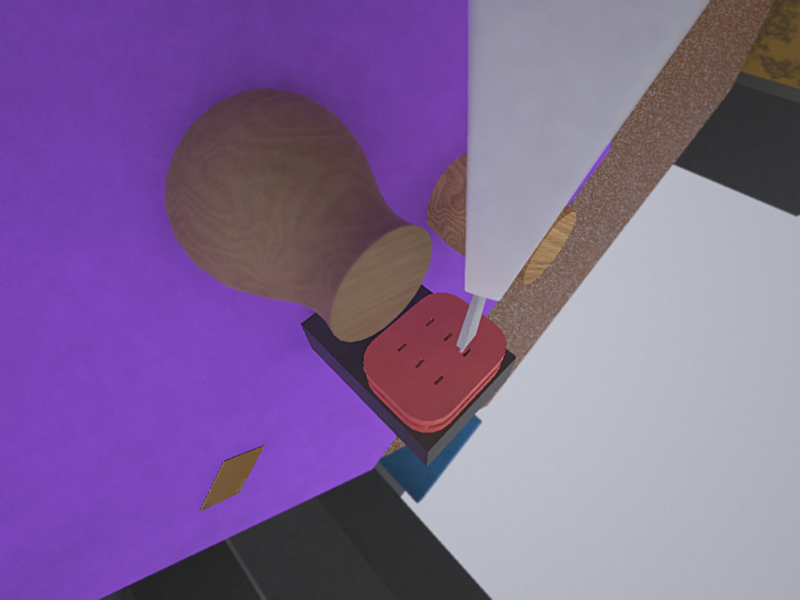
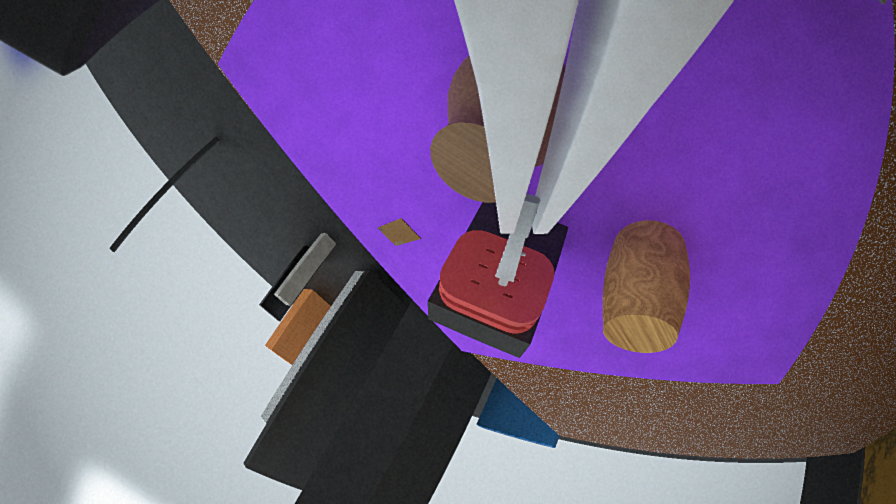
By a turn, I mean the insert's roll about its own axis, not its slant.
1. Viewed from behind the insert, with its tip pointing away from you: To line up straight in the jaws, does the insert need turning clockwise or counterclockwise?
counterclockwise

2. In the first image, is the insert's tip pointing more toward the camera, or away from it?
away

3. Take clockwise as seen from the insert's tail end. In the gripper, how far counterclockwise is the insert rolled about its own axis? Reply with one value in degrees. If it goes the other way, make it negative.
-19
